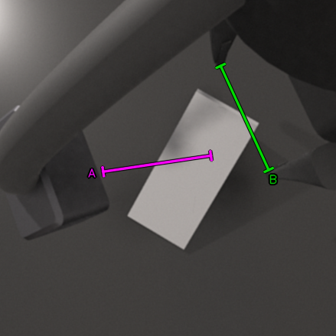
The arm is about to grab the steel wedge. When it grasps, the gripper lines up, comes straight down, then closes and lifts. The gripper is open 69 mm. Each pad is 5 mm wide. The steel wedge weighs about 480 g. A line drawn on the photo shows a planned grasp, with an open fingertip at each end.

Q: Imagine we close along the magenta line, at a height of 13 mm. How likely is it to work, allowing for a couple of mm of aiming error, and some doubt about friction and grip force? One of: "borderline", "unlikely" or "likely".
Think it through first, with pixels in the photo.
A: Open fingertips: (103, 171) and (210, 155)
Way in: a finger hits the steel wedge at (219, 149).
Answer: unlikely
